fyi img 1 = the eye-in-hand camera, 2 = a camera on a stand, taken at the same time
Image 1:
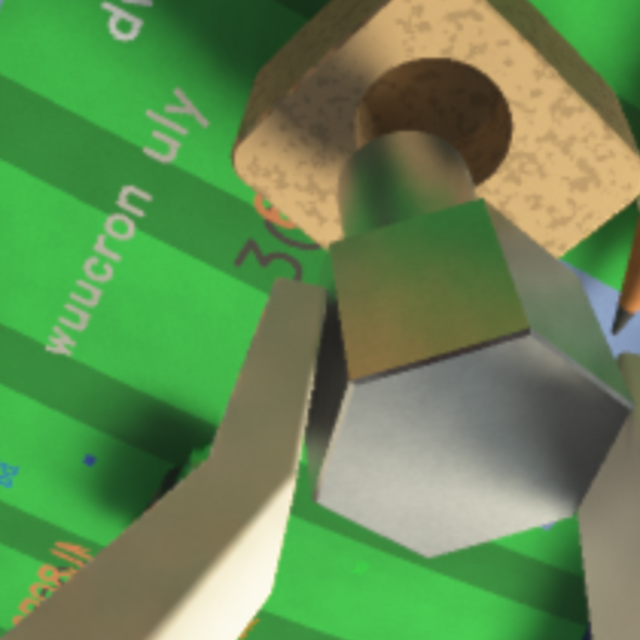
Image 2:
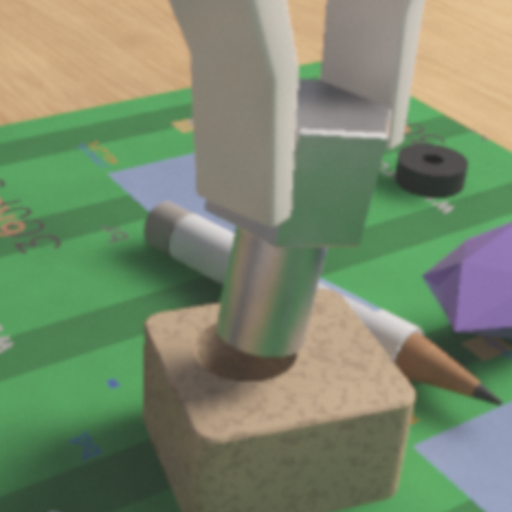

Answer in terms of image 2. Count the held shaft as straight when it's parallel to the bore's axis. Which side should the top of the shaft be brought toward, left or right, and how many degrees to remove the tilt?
Left, 7°
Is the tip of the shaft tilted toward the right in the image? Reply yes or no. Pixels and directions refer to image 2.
no
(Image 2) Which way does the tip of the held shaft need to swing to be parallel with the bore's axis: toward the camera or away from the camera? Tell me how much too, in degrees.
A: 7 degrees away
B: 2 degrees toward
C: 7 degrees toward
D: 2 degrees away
A
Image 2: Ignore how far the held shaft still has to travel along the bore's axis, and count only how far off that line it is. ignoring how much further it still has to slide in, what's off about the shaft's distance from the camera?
it's too close
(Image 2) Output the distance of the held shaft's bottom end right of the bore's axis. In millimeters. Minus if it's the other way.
3.0
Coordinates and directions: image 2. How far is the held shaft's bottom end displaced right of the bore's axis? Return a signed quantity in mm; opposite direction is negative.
3.0
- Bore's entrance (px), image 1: [433, 130]
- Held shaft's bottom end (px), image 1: [403, 189]
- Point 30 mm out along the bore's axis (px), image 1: [437, 233]
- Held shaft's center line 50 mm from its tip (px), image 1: [468, 436]
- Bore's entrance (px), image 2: [245, 349]
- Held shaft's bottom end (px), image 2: [260, 332]
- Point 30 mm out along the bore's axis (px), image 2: [253, 237]
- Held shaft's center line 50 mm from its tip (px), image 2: [307, 118]
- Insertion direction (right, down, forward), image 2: [-0.06, 0.83, 0.56]
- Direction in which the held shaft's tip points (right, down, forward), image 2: [-0.19, 0.87, 0.46]
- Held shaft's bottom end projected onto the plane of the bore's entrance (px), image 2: [257, 366]
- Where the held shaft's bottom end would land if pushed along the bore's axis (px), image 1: [404, 159]
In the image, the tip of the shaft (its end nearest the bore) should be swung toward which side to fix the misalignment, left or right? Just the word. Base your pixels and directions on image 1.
right
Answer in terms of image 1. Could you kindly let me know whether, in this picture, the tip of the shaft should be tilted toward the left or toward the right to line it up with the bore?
The tip should be tilted toward the right.
